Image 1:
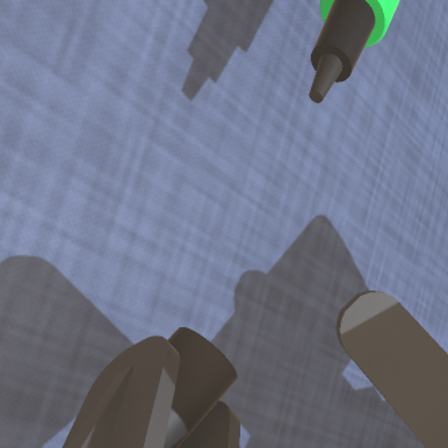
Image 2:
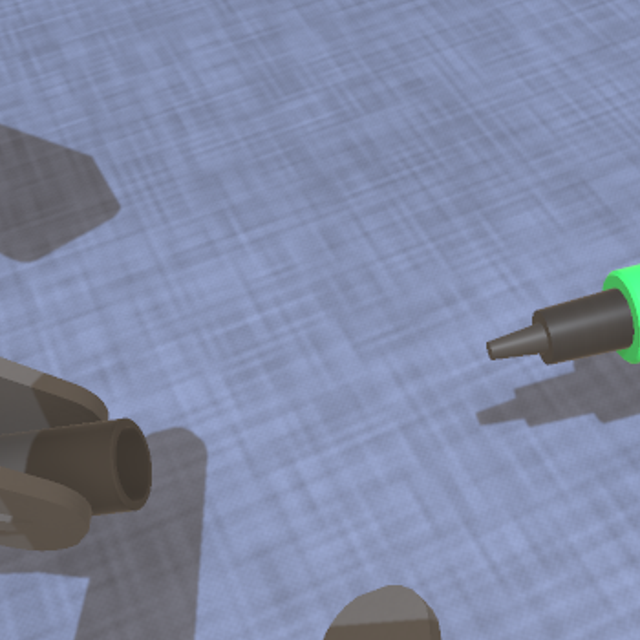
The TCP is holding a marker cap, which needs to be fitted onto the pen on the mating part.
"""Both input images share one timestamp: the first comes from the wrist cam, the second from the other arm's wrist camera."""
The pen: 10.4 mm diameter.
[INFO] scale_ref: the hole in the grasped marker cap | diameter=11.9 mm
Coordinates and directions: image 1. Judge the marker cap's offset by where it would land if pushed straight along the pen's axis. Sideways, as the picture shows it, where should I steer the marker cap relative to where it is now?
Further left
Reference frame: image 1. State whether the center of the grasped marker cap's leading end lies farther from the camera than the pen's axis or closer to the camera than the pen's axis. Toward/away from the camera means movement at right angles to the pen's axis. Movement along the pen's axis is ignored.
farther
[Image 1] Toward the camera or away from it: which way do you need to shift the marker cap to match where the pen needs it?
Toward
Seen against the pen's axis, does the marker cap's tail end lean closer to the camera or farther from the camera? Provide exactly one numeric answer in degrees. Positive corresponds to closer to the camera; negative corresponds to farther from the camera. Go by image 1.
0.0
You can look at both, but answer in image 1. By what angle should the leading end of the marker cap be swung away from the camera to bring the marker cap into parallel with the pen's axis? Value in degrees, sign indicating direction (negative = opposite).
0.0
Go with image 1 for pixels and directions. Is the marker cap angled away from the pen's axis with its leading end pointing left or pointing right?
right
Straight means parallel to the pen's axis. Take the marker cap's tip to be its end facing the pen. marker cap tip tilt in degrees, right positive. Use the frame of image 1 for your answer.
16.8
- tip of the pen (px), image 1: (315, 96)
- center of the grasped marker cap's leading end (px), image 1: (208, 353)
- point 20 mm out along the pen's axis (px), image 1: (280, 173)
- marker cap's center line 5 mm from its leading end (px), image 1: (191, 372)
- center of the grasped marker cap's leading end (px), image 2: (133, 464)
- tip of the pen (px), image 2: (489, 351)
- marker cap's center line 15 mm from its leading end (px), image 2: (44, 475)
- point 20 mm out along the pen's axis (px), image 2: (371, 380)
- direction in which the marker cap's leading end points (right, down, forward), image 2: [0.98, -0.13, -0.15]
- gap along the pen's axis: 60 mm
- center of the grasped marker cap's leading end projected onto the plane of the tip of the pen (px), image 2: (495, 372)
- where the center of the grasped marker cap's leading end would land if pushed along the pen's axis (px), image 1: (319, 110)
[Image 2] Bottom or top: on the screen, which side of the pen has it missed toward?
bottom
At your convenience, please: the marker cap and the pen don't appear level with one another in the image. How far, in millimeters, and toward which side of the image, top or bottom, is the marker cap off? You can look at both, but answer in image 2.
Toward the bottom, 4 mm
